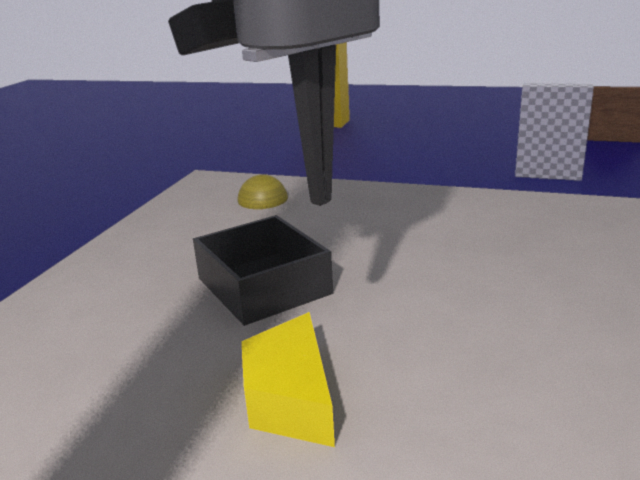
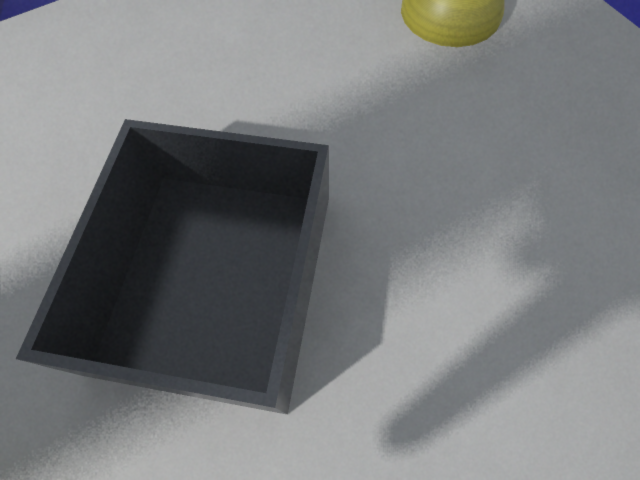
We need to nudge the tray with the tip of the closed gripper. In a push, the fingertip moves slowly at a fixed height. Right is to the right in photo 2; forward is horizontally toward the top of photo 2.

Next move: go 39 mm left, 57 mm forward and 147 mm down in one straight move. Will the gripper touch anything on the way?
Yes

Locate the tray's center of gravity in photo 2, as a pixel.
(207, 266)
